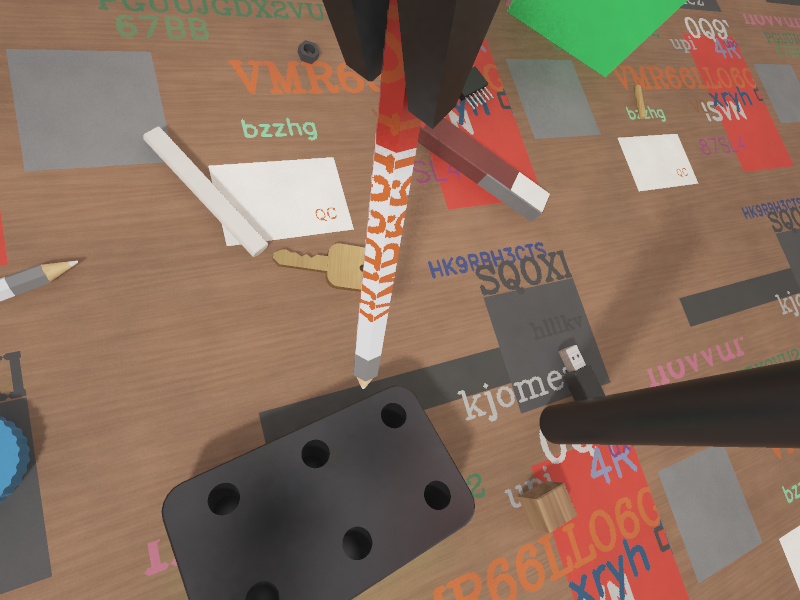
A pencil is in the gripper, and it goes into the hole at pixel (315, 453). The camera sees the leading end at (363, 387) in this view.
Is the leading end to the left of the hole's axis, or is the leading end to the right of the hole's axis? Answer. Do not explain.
Right
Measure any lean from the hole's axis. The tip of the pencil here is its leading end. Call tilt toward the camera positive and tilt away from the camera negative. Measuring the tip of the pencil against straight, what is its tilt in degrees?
+4°
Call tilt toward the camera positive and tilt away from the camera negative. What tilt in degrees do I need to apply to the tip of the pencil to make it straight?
-4°
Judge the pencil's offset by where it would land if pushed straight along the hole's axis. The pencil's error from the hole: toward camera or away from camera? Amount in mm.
Away from camera, 13.3 mm.
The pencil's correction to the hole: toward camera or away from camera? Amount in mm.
Toward camera, 13.3 mm.
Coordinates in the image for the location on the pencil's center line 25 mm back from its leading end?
(368, 344)
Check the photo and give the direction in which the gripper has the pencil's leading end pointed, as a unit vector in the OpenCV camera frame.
[-0.12, 0.62, 0.78]
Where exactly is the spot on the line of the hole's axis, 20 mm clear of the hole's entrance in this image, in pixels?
(320, 437)
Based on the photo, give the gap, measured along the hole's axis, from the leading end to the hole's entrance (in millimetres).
40.6
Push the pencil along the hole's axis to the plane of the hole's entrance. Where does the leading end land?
(345, 427)
